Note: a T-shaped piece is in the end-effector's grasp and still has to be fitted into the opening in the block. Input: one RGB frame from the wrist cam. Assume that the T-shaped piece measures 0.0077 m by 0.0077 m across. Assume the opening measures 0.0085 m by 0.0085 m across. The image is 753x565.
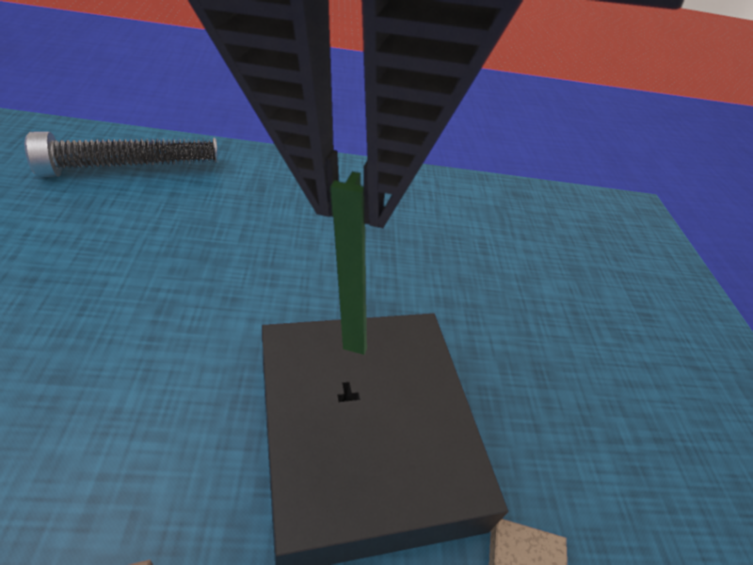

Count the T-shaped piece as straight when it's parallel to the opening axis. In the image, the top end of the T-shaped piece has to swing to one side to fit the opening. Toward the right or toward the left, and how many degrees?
Toward the right, 8°
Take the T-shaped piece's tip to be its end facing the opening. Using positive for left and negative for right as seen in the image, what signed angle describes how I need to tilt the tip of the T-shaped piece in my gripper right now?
8°
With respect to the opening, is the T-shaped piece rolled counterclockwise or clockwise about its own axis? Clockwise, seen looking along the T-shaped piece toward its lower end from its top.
clockwise
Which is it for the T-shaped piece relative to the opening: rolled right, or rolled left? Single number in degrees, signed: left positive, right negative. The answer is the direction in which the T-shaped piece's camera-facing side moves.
29
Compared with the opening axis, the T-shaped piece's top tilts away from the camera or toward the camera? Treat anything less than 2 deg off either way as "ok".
toward
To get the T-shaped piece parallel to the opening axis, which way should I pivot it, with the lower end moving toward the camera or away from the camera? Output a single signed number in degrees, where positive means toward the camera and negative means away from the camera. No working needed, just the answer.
3
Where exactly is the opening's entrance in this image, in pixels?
[347, 391]
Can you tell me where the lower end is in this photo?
[357, 343]
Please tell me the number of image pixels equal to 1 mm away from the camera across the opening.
2.3
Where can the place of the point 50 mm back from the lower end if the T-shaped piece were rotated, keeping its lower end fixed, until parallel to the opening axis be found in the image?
[379, 231]
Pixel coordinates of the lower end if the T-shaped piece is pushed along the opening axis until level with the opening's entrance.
[347, 391]
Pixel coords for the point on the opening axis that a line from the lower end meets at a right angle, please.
[357, 343]
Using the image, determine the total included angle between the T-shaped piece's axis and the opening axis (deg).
8 deg
